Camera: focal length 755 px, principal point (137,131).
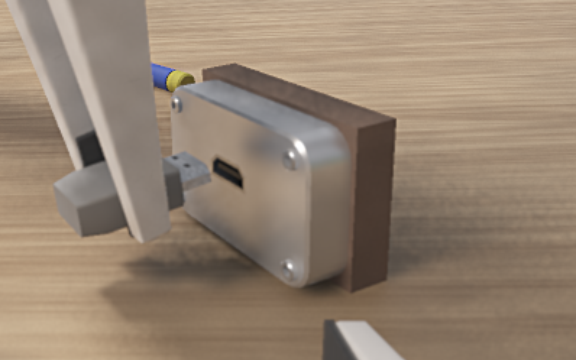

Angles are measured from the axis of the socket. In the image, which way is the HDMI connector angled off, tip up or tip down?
Tip up

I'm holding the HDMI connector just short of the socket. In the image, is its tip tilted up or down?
Up

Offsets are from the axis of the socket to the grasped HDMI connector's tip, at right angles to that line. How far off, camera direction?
2.0 mm too close to the camera.

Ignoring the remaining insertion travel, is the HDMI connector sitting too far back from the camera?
No.

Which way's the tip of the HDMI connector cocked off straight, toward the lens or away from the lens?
Toward

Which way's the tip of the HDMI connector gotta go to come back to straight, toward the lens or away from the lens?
Away
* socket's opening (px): (227,171)
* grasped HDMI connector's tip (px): (196,164)
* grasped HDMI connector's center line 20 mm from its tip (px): (126,189)
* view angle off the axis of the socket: 60 degrees
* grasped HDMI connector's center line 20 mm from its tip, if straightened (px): (126,181)
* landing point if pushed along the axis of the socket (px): (227,156)
